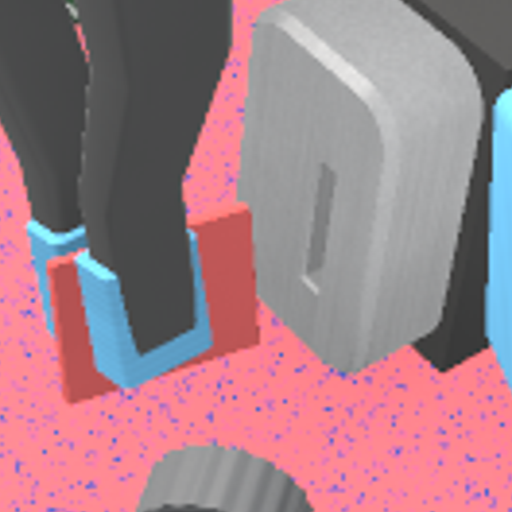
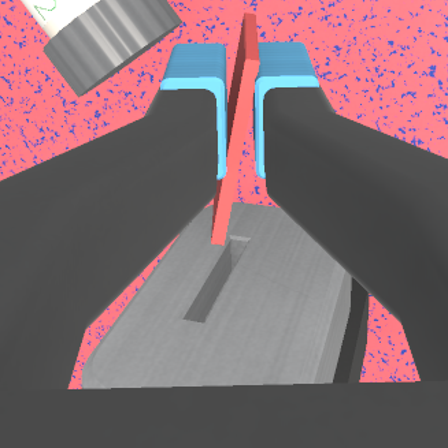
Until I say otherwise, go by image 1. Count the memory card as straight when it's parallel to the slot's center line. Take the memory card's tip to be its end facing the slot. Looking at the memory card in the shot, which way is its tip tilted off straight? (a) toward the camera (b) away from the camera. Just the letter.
a
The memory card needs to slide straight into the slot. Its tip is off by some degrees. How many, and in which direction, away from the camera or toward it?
6 degrees, toward the camera.
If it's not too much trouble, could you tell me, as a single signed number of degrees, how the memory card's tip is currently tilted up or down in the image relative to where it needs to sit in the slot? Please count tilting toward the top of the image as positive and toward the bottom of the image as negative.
-9°
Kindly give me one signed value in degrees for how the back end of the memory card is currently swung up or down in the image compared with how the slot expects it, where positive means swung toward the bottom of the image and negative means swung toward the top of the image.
-9°
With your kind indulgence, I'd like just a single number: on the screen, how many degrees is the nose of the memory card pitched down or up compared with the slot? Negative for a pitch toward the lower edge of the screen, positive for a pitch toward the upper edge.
-9°
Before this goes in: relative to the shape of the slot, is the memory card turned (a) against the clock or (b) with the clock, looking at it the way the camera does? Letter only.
a
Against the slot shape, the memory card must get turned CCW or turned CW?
CW
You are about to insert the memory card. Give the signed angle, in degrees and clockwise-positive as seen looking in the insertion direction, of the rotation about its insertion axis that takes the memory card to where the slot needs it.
+18°
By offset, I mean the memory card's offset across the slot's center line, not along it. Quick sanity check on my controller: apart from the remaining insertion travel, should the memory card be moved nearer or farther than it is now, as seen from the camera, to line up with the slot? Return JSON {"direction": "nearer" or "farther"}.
{"direction": "nearer"}
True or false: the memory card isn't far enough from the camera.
False
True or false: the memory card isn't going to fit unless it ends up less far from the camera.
True
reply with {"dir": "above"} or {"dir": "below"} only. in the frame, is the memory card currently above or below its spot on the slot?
{"dir": "below"}
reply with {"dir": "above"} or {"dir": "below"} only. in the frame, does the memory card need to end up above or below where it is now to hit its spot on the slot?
{"dir": "above"}
